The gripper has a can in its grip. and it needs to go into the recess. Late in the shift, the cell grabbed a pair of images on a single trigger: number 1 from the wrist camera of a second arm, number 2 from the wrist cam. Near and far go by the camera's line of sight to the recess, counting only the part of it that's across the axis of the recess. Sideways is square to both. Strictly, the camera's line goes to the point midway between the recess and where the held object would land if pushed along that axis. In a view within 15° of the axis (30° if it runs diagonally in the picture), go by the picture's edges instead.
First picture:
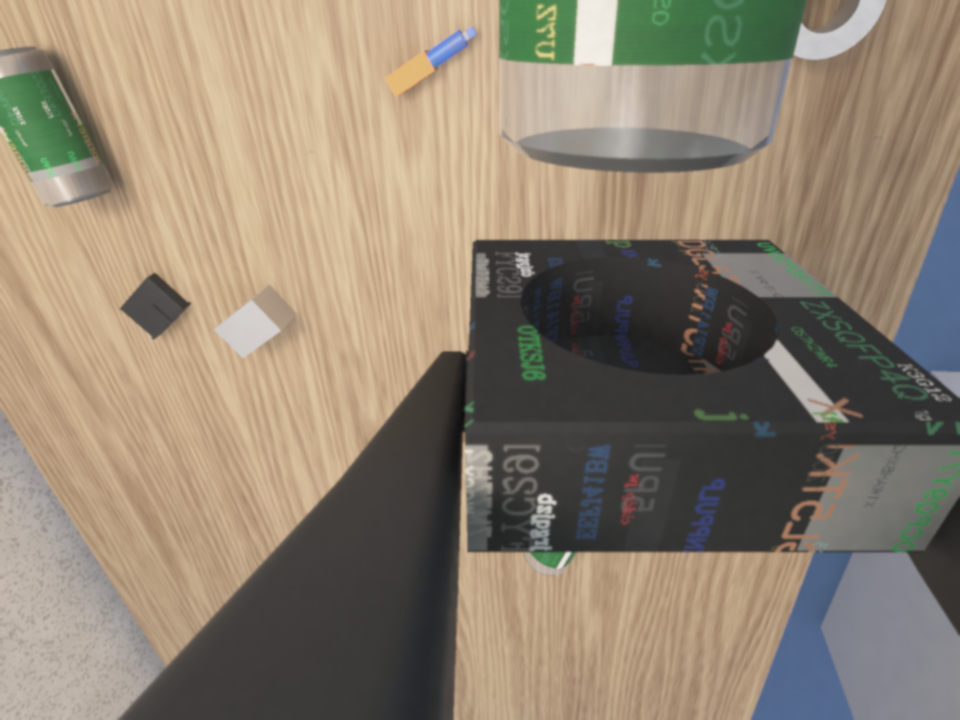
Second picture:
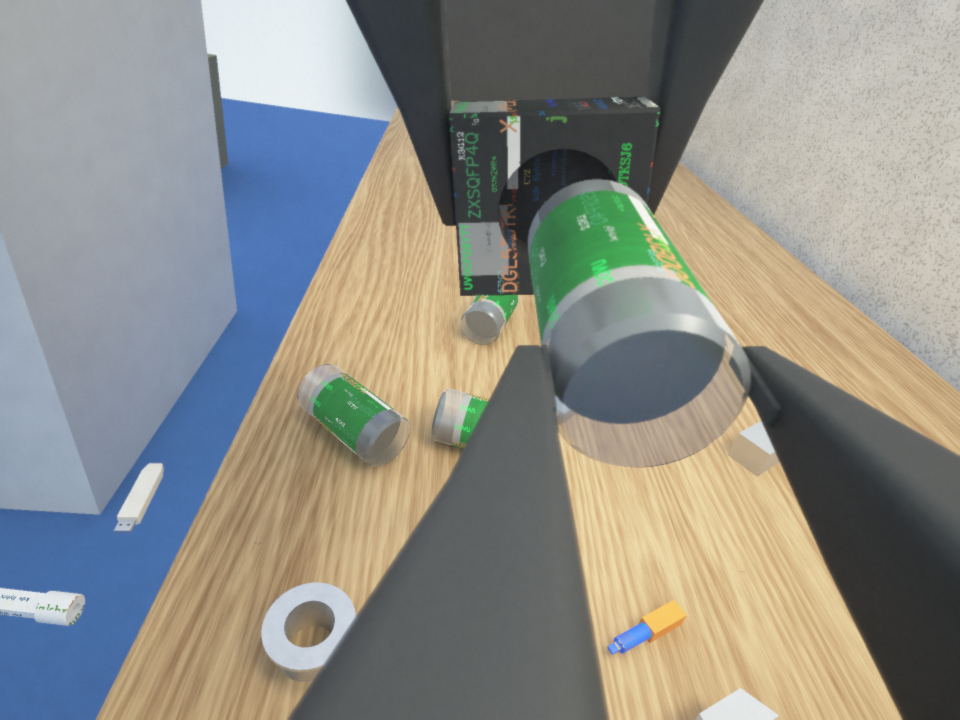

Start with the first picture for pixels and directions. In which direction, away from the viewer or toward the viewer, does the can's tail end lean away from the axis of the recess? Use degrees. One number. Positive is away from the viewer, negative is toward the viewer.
1.2
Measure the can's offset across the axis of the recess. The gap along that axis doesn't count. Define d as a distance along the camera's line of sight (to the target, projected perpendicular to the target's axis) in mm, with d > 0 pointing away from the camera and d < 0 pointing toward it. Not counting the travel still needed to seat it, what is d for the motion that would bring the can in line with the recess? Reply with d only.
2.4
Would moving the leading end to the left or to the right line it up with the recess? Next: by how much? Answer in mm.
5.9 mm right
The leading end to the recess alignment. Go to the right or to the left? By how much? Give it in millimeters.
5.9 mm right
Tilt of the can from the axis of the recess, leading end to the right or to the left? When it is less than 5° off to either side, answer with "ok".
ok
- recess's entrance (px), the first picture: (643, 304)
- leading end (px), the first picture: (628, 146)
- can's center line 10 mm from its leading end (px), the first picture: (637, 66)
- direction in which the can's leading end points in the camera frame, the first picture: [0.01, 0.86, 0.51]
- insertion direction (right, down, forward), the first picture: [0.00, 0.85, 0.53]
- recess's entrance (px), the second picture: (559, 212)
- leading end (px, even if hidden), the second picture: (589, 239)
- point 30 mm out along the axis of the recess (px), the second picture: (569, 247)
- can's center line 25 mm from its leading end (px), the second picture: (604, 278)
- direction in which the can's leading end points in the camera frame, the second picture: [0.01, -0.56, 0.83]
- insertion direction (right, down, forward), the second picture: [0.02, -0.54, 0.84]
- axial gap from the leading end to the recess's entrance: 25.4 mm
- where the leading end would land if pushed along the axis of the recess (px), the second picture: (578, 210)
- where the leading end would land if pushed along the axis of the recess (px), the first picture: (606, 306)
